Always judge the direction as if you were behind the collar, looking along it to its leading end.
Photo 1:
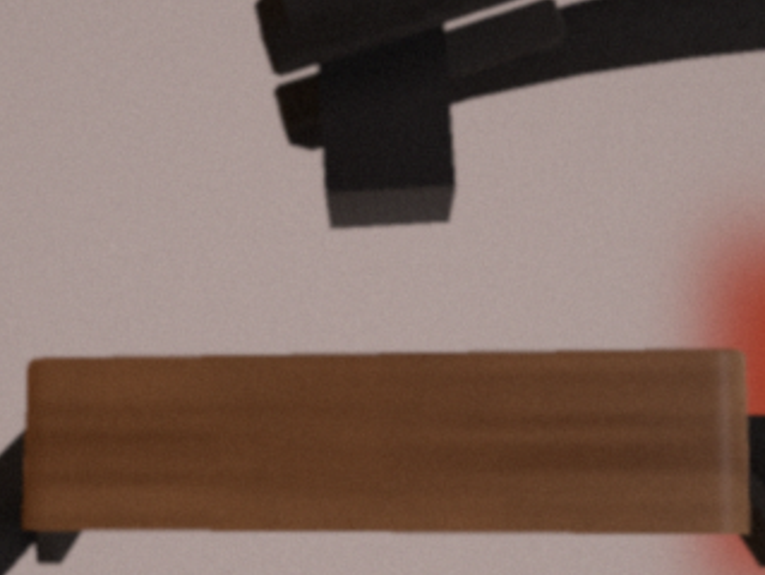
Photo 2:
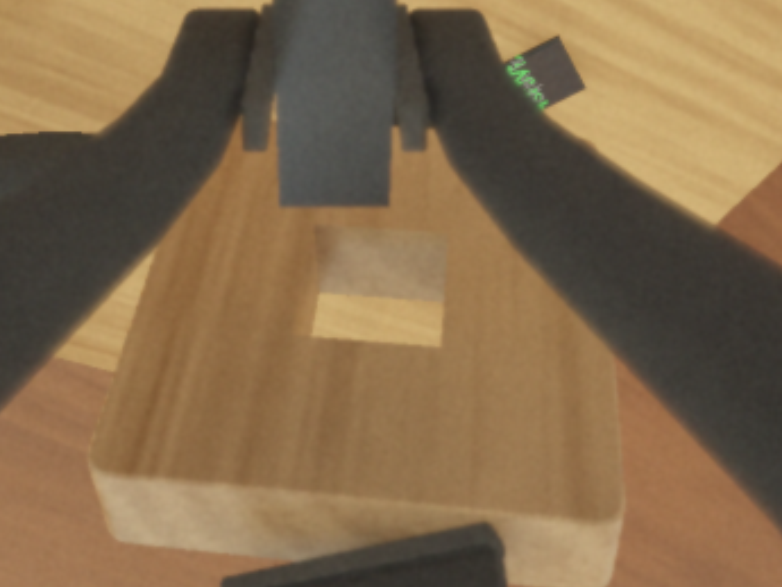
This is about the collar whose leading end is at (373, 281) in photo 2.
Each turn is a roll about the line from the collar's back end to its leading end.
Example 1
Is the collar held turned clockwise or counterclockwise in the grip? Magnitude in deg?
Counterclockwise, 6°
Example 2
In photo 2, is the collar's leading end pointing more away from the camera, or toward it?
Toward
